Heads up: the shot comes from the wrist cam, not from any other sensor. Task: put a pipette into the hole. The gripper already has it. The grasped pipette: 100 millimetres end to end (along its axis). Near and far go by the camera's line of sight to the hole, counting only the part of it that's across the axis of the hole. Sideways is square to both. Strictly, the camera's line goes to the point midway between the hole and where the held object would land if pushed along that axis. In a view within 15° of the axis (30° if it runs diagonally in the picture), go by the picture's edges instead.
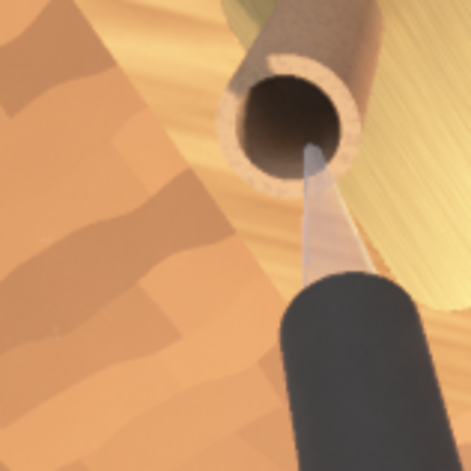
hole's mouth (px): x=288, y=128
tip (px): x=312, y=152
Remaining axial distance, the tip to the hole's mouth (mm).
Can't tell exactly from nearly end-on: about 0 to 15 mm. A look from the side would settle it.
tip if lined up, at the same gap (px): x=288, y=129
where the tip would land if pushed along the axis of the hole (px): x=312, y=151
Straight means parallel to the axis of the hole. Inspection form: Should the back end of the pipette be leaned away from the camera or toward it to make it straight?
The back end should be leaned 8.3° toward the camera.
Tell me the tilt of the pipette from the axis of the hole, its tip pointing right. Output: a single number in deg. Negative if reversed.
-14.0
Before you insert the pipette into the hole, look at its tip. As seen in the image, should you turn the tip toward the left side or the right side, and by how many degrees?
The right side, 14.0 degrees
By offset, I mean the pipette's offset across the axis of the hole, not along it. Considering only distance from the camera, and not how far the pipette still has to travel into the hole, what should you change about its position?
Move it closer to the camera
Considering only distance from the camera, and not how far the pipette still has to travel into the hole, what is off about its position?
It is too far from the camera
